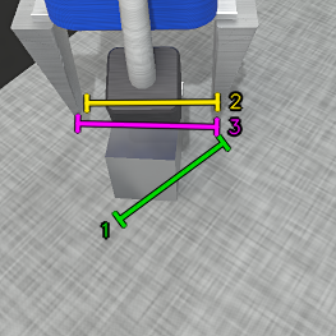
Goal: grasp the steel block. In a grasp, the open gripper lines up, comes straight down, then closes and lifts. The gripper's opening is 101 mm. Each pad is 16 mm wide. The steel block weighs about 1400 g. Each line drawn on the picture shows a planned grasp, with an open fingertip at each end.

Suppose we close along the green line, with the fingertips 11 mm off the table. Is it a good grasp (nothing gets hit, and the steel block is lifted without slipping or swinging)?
No.
